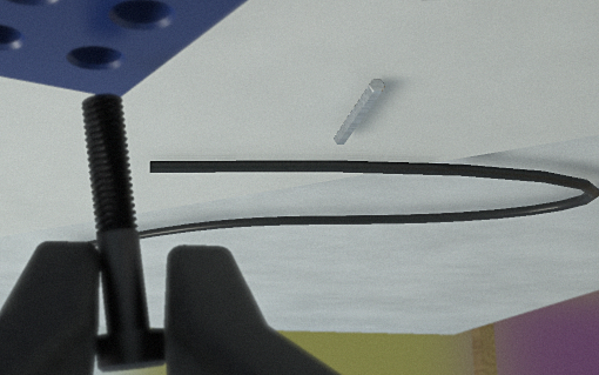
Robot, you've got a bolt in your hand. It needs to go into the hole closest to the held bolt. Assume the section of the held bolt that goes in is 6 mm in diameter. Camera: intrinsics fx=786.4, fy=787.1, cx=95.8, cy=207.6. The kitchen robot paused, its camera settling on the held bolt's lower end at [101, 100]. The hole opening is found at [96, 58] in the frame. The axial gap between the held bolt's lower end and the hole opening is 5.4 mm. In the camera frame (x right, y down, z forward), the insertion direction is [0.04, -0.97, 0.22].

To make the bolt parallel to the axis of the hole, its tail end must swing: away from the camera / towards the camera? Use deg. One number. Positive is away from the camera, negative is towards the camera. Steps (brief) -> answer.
If it were straight, the bolt would be seen about 69° from end-on
It's seen about 69° from end-on
Its tail end leans 69 - 69 = 0°
Answer: 0
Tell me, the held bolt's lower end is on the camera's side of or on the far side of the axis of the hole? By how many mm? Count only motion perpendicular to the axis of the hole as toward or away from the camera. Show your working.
Tip at [101, 100], hole at [96, 58]
Gap along the axis ≈ 5.4 mm
Pushed straight in, it lands at [103, 65]
Its miss has a component of 6.4 px away from the camera
Scale that way ≈ 2.83 px/mm
Offset = 6.4 / 2.83 = 2.3 mm
Answer: far side, 2.3 mm
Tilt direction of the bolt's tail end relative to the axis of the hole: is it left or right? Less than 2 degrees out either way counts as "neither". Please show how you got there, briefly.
Tip at [101, 100]
30 mm back along its center line: [126, 311]
If it were straight, that would be at [93, 312]
The difference has a component of 32.6 px right
At about 7.48 px/mm, that's 32.6 / 7.48 = 4.4 mm
Its tail end leans asin(4.4 / 30) = 8° that way, so its tip points left
Answer: right
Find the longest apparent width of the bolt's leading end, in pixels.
41 px
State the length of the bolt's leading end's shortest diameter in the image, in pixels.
14 px
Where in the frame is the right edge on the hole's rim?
[121, 59]
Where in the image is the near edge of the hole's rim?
[96, 47]
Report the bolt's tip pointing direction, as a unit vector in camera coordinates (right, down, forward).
[-0.11, -0.97, 0.22]
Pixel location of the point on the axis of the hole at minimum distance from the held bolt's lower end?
[94, 94]
